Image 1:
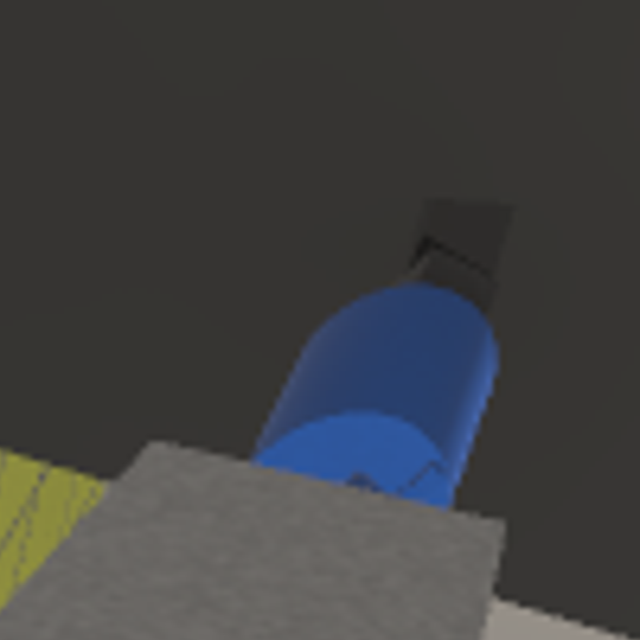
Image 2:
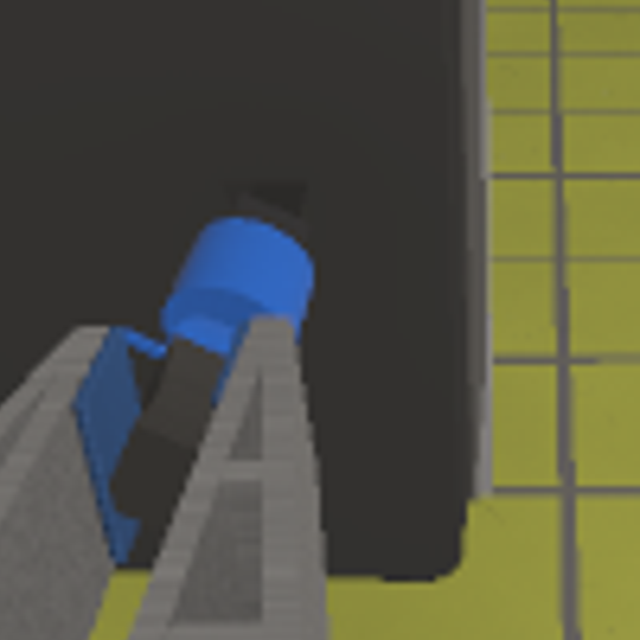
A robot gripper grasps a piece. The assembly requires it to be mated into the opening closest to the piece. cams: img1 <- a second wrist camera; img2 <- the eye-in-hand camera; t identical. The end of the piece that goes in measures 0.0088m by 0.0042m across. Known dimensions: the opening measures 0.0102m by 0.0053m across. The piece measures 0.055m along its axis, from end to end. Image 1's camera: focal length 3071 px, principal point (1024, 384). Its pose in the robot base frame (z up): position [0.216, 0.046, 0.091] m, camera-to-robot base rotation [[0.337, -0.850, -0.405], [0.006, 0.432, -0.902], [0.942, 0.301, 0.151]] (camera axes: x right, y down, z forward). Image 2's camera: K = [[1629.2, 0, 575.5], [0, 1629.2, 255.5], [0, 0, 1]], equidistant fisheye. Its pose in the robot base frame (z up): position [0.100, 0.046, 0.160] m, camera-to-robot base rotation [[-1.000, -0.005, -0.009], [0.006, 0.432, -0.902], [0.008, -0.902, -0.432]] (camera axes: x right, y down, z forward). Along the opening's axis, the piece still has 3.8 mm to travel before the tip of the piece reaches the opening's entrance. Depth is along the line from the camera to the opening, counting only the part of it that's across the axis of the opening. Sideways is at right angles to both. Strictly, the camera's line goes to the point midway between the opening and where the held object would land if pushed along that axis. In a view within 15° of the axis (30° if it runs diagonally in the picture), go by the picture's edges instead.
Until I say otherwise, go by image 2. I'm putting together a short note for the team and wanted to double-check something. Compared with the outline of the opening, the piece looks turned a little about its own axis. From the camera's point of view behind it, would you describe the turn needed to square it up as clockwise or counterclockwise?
Counterclockwise
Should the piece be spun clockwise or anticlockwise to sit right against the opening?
anticlockwise
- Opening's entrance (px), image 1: (451, 264)
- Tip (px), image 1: (424, 302)
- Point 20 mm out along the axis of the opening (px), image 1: (392, 408)
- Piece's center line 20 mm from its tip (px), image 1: (361, 453)
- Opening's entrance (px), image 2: (265, 203)
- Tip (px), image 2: (270, 222)
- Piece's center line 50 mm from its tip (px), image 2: (180, 458)
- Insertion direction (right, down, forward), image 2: [-0.01, -0.43, 0.90]
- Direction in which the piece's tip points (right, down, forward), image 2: [-0.01, -0.43, 0.90]
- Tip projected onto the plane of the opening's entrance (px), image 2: (275, 209)
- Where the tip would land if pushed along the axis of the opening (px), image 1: (434, 276)
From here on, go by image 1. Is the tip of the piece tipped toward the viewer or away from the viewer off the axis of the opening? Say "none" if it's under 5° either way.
none
